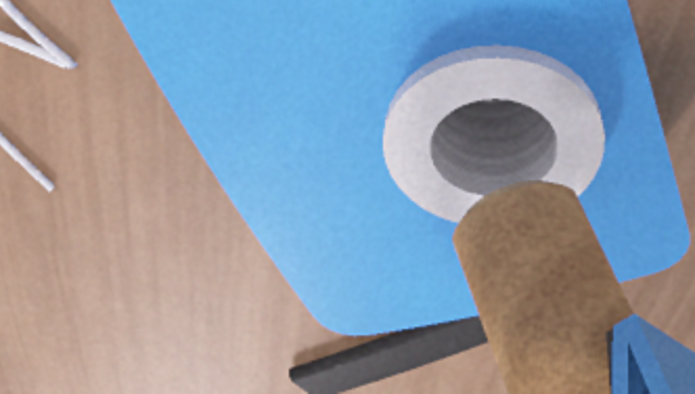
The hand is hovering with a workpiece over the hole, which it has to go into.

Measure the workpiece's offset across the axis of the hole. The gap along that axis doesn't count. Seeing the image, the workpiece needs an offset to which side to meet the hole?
The left

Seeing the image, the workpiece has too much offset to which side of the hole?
The right

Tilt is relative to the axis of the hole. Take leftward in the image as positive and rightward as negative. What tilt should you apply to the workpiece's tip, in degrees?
-17°

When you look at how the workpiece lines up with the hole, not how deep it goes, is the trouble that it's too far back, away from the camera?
Yes

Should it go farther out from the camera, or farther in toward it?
Farther in toward the camera, 2.3 mm.

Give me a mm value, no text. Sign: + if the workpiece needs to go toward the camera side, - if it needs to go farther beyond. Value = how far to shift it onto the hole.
2.3

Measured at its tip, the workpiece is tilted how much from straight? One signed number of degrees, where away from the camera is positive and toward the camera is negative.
-16°
